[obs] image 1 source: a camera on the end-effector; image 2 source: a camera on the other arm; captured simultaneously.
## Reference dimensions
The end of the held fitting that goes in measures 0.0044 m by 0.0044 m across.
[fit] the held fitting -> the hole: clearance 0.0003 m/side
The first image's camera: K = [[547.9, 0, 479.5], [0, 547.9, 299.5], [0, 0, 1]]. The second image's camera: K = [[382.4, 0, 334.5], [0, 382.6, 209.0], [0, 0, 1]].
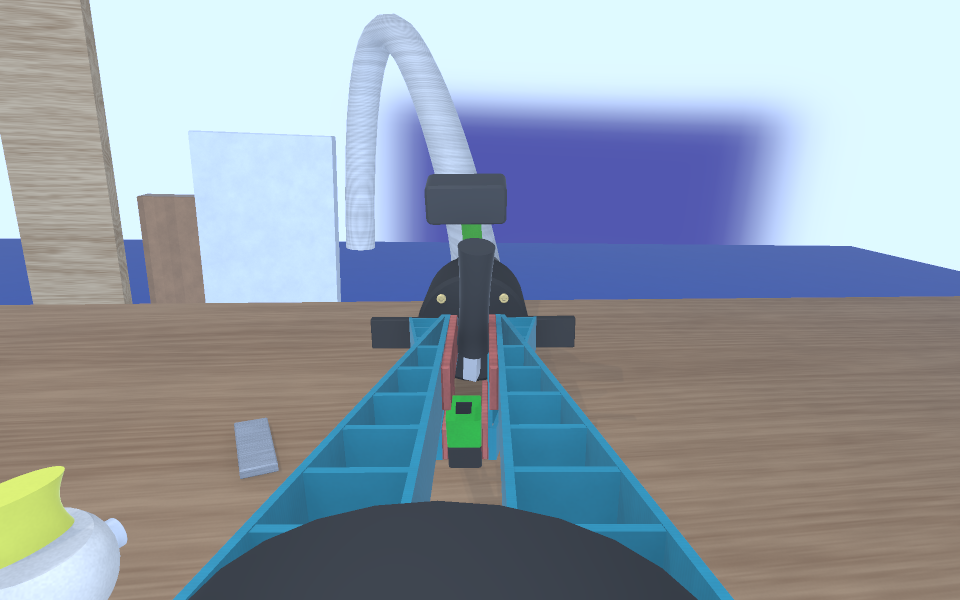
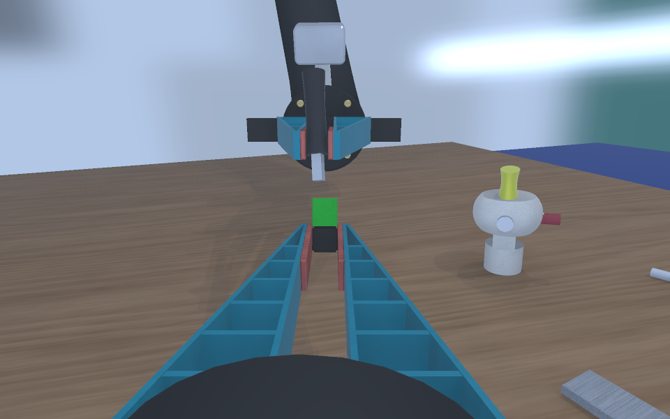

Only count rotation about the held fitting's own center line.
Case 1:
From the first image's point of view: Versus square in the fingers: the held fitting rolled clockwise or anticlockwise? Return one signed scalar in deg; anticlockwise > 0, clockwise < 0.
-17
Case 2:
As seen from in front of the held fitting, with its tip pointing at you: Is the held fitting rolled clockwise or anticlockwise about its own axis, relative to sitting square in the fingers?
anticlockwise
